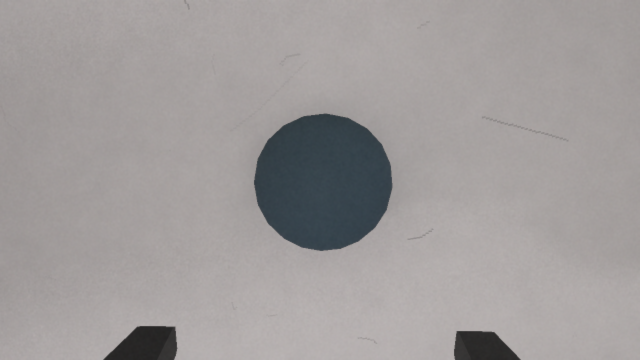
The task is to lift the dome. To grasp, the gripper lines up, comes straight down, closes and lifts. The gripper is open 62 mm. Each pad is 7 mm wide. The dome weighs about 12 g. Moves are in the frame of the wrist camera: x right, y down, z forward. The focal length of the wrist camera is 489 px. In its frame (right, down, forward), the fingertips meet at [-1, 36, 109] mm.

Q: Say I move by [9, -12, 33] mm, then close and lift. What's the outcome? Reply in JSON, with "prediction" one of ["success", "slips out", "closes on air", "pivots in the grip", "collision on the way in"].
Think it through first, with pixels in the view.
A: Open fingertips: [240, 258] and [454, 262]
Their height above the table: 15 mm
Way in: clear.
Between the pads: nothing. They close 1 mm to the side of it.
Answer: {"prediction": "closes on air"}

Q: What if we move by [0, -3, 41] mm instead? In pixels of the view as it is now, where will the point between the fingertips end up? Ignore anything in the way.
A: [317, 286]

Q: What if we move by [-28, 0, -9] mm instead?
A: [180, 354]
